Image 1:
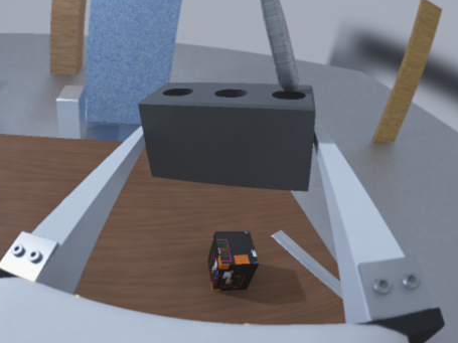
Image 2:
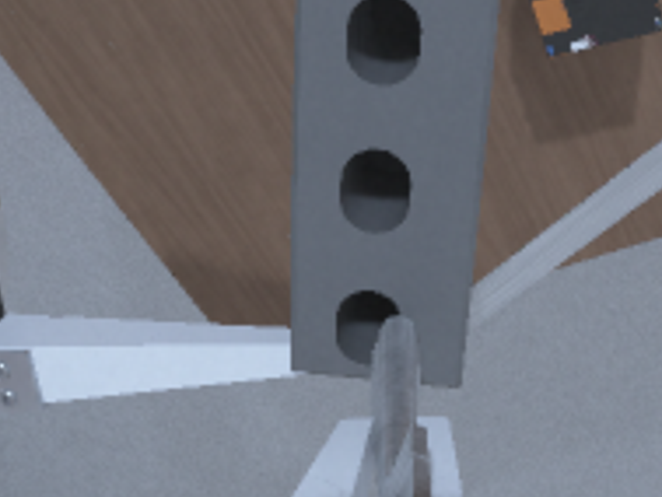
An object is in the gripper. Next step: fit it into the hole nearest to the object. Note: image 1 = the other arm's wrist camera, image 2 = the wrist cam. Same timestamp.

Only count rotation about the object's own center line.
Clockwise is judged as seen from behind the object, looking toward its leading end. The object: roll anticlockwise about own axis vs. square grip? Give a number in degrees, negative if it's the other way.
-23
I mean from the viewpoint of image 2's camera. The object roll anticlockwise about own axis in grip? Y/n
no
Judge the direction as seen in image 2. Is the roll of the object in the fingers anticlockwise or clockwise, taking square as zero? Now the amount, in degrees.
23 degrees clockwise
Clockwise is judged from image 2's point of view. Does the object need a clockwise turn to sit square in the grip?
no
